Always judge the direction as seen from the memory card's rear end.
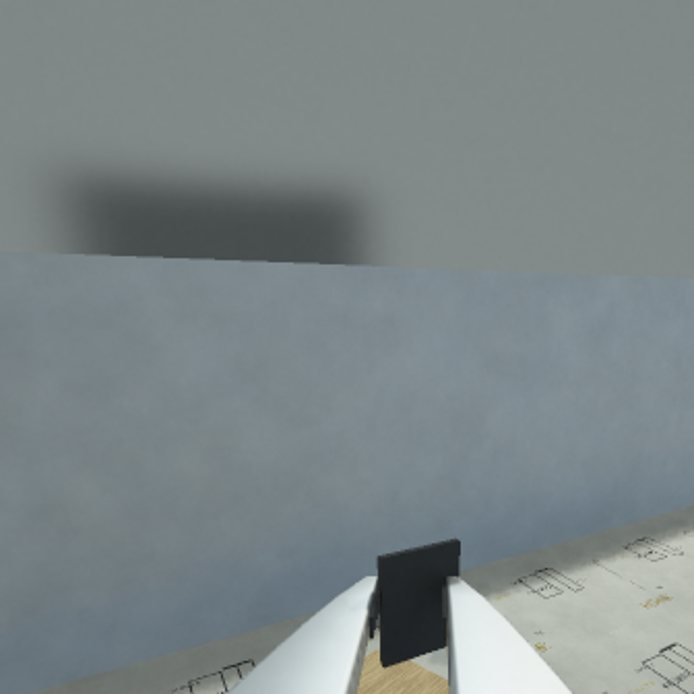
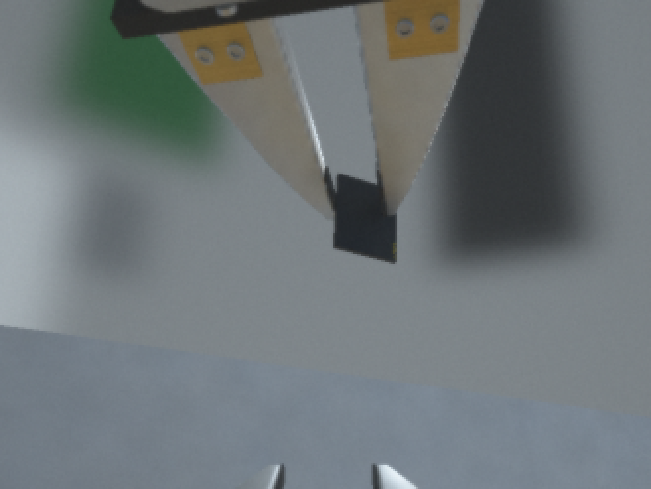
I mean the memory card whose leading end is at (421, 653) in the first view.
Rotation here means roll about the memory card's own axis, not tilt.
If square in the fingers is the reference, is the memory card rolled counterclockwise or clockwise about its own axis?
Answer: Counterclockwise

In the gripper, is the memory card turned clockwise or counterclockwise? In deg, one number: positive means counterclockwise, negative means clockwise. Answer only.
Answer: +31
